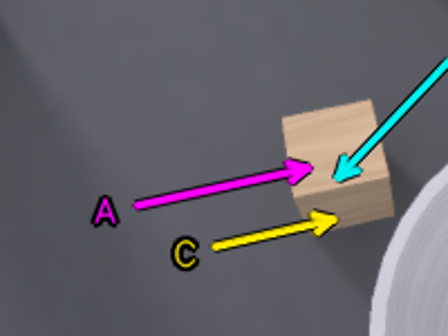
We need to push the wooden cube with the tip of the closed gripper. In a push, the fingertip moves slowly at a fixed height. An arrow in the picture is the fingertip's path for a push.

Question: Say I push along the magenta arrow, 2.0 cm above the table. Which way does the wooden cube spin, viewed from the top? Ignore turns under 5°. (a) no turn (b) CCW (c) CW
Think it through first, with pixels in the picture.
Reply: The push goes from (137, 205) to (307, 168).
In the picture, it goes mostly right.
The center of mass is at (340, 168). Projected to the push's height, it's at (337, 160).
The push's line passes through the center of mass.
Pushing right, through the center of mass, slides it with almost no turn.
Answer: a
